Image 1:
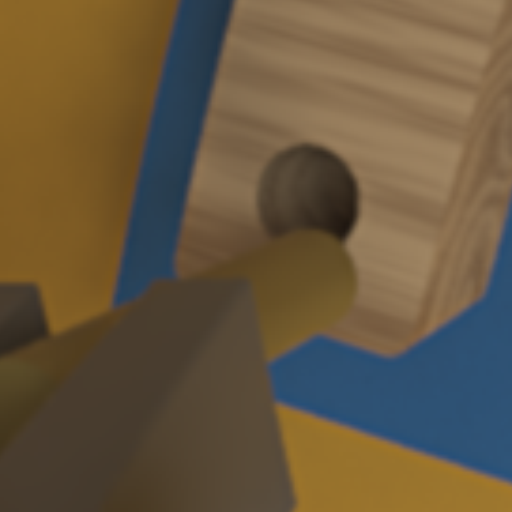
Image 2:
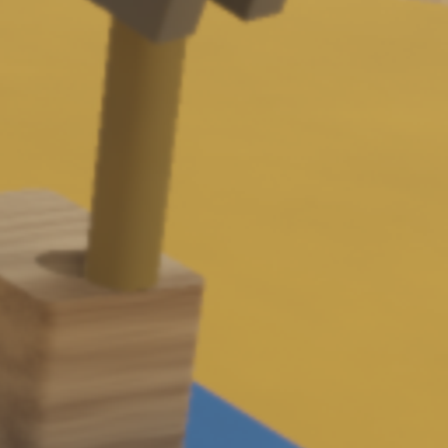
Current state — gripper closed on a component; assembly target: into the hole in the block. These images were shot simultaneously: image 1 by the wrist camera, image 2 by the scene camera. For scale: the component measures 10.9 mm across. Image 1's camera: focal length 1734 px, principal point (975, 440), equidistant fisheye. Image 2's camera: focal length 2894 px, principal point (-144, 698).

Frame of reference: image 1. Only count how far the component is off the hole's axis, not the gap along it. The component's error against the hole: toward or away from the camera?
Away

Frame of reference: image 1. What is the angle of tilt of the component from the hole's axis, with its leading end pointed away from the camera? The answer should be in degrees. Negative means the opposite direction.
-1

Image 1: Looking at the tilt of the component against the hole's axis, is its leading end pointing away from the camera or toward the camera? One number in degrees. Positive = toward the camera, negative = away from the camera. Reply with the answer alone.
+1
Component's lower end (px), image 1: (310, 279)
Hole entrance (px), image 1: (307, 200)
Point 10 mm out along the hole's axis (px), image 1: (271, 214)
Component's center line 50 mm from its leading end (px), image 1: (78, 397)
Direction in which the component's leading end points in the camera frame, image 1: [0.03, -0.27, 0.96]
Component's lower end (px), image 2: (121, 277)
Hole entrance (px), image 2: (76, 263)
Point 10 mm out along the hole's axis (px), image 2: (83, 198)
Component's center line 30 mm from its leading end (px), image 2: (143, 77)
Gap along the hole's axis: 0.3 mm
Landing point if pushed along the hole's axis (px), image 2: (120, 279)
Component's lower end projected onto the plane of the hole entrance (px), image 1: (311, 279)
